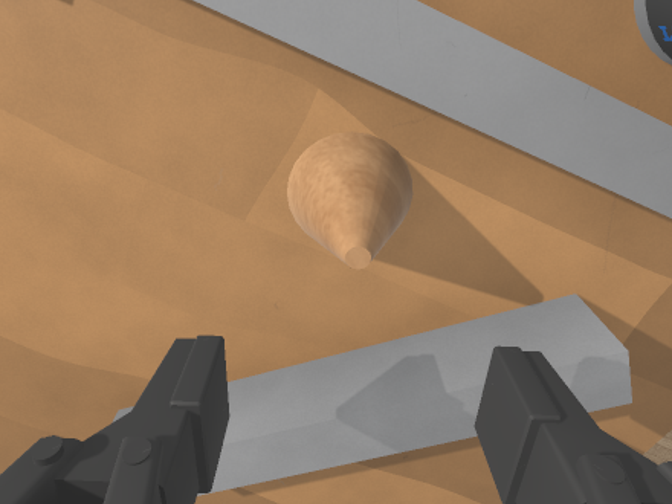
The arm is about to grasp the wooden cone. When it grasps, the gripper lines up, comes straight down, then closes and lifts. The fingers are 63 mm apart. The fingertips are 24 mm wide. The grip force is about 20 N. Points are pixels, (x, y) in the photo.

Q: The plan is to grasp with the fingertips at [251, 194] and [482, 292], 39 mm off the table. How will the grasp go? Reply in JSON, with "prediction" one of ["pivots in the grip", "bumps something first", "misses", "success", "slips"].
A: {"prediction": "success"}
